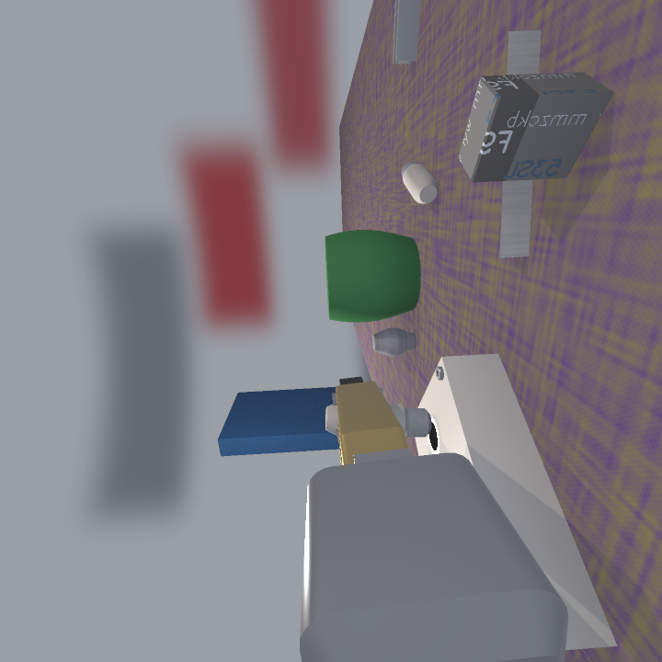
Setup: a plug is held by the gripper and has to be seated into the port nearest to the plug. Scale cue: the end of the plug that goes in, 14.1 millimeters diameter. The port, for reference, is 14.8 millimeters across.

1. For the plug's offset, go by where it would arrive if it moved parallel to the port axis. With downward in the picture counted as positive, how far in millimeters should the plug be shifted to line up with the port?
+6 mm
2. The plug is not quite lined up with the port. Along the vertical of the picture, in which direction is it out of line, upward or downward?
Upward
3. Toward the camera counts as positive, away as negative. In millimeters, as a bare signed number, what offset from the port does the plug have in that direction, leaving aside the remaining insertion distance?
8
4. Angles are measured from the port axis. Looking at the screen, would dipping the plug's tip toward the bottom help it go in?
No
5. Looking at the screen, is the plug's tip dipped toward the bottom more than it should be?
Yes
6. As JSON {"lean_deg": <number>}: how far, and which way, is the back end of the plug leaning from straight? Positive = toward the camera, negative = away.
{"lean_deg": 4.0}
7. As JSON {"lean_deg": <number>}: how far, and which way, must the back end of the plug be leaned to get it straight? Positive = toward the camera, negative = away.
{"lean_deg": -4.0}
